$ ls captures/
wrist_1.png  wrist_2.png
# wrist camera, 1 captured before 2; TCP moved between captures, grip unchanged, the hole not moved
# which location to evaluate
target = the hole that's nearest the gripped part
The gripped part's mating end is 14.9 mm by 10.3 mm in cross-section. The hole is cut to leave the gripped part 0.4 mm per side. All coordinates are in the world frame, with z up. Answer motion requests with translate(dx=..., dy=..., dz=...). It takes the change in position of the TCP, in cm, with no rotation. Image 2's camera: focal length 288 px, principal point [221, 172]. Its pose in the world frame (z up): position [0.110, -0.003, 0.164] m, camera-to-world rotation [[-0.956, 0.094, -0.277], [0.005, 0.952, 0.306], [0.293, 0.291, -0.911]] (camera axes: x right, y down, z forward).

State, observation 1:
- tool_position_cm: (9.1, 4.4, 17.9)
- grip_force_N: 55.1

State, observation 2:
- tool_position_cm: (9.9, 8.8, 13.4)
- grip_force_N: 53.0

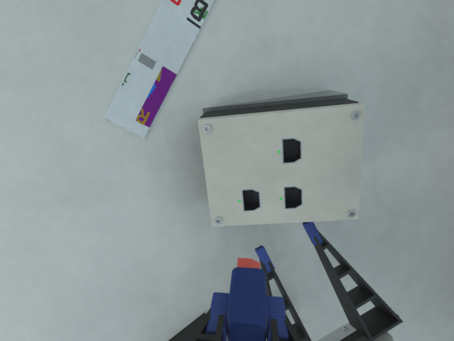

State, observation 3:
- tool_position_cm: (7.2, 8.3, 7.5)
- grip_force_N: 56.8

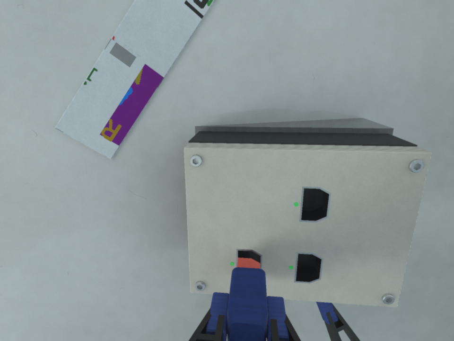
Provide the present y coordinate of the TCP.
8.3 cm
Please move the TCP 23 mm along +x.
translate(dx=2.3, dy=0.0, dz=0.0)
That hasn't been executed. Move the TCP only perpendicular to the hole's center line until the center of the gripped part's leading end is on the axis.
translate(dx=0.0, dy=0.0, dz=0.0)
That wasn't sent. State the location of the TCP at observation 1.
(9.1, 4.4, 17.9)
